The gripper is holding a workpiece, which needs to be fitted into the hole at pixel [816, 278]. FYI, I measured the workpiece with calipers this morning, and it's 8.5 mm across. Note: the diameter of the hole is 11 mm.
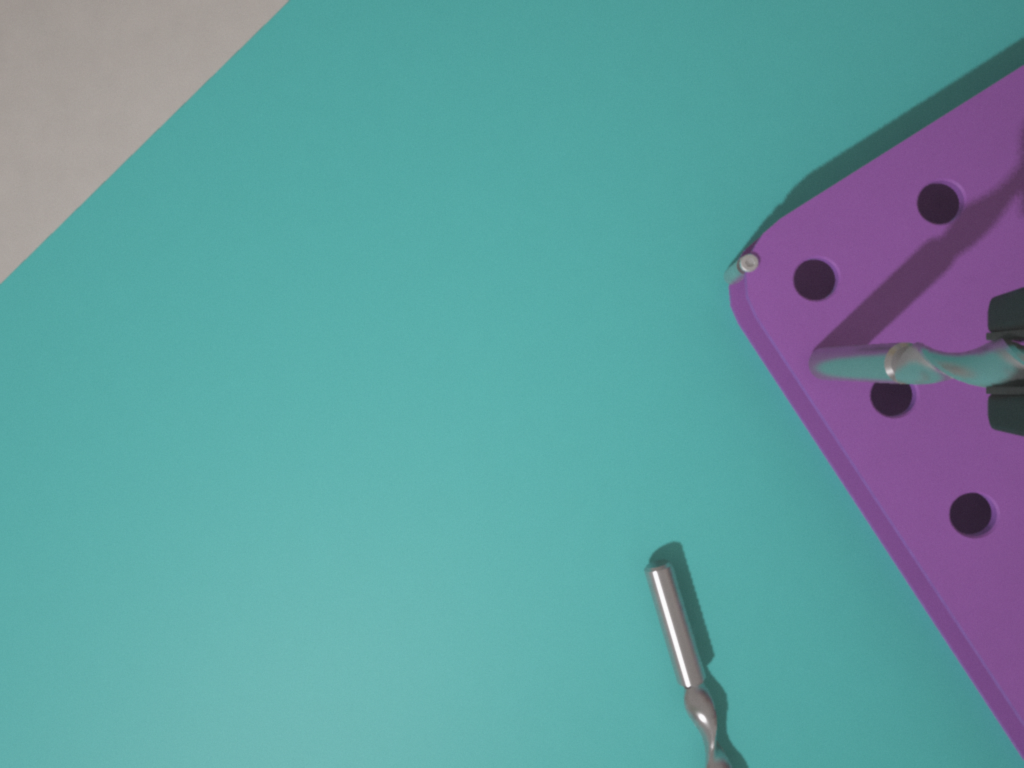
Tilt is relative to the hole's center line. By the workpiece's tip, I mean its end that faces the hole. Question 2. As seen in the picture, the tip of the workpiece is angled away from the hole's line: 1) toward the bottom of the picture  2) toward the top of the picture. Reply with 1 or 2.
2

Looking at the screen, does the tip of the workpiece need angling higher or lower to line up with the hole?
Lower

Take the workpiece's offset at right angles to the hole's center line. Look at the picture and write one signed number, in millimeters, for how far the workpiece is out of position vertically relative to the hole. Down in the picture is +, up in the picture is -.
+21 mm

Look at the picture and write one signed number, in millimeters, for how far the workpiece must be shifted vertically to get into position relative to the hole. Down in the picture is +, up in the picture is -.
-21 mm

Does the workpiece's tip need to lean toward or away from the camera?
It needs to lean away from the camera.

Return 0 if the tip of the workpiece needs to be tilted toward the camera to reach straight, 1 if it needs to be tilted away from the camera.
1

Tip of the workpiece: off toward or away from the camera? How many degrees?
Toward, 6°
